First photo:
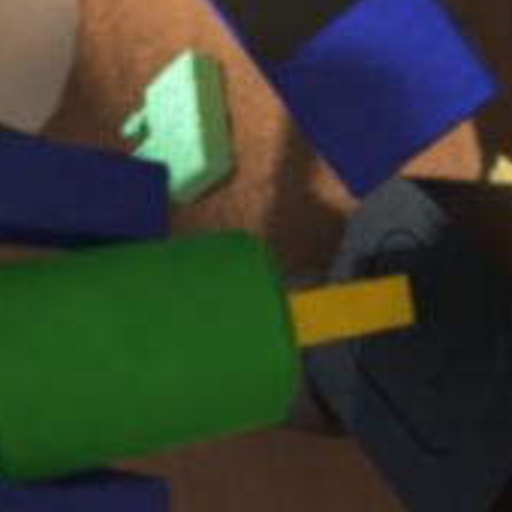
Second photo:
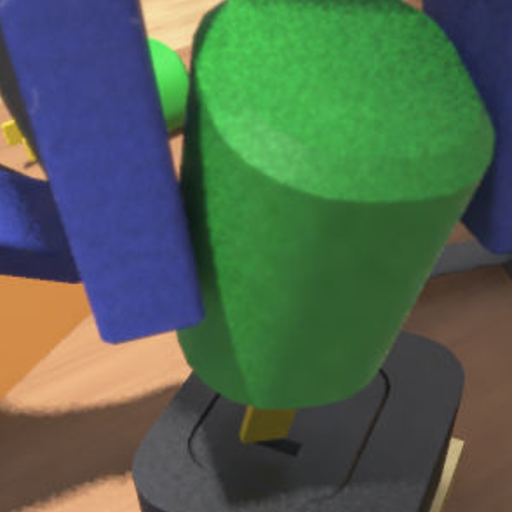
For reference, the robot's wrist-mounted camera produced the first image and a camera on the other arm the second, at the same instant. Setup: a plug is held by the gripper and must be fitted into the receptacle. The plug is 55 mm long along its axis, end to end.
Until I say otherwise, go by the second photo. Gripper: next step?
Tilt the plug's rear end 11 degrees left and 12 degrees farther from the camera, pivoting on its tip. Turn it 38 degrees clockwise, as seen from its rear end. Shift the plug 6 mm right and 1 mm farther from the camera. Then guide it straight in.

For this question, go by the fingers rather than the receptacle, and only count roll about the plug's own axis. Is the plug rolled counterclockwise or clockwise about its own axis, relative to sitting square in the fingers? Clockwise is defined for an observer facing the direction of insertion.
clockwise

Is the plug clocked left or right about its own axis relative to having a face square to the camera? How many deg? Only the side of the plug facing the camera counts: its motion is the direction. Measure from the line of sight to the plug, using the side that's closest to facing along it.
right, 27 degrees

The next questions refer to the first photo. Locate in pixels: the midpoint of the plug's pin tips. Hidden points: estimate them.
(389, 299)

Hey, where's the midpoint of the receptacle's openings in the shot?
(418, 340)

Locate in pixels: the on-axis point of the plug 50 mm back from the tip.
(6, 373)

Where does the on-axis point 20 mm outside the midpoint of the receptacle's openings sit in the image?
(299, 350)

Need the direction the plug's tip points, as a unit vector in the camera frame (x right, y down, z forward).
[0.90, -0.20, 0.39]

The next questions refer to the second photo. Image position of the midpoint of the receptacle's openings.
(292, 412)

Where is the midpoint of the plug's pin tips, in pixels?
(252, 397)

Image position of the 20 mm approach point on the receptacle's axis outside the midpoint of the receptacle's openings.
(293, 309)

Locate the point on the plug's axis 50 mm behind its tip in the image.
(339, 108)

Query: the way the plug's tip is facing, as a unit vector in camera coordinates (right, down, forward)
[-0.21, 0.50, 0.84]

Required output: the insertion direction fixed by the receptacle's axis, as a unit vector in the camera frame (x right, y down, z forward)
[-0.02, 0.67, 0.74]

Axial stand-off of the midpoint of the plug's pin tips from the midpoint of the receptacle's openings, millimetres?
5 mm

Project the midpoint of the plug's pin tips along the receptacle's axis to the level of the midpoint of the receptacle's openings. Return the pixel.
(253, 420)

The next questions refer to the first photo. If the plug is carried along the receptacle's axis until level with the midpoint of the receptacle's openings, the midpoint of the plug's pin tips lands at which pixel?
(415, 298)

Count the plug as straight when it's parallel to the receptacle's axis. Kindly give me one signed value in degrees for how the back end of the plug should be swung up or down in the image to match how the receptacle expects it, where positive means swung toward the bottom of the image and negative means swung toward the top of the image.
-7°

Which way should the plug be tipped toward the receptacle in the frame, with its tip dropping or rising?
dropping
